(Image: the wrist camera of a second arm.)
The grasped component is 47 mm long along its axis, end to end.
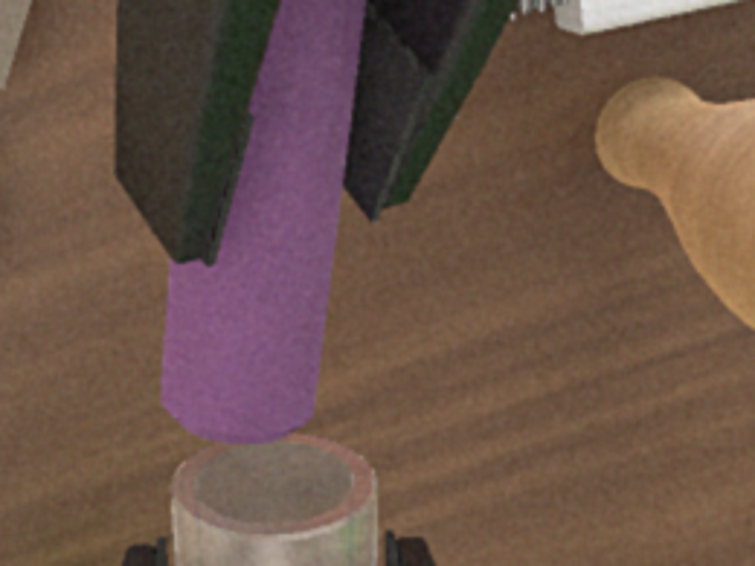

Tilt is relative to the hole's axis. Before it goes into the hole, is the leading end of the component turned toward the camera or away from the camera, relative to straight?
toward

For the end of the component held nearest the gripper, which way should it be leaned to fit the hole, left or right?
left

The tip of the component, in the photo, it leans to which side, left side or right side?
left

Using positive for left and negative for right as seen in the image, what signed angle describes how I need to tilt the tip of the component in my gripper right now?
-8°

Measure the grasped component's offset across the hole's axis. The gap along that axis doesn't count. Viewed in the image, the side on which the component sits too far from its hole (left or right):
Left

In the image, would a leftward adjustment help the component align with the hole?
No
